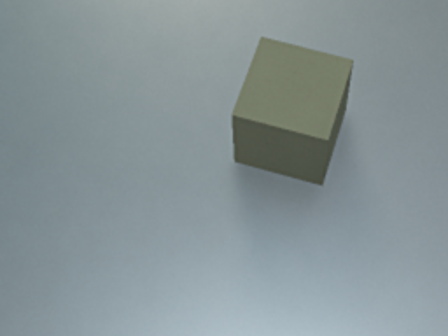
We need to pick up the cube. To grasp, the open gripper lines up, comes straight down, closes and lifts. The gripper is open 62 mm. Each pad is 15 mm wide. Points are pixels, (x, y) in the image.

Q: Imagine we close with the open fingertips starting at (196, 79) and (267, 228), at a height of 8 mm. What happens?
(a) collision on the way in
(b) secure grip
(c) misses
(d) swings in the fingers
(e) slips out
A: e
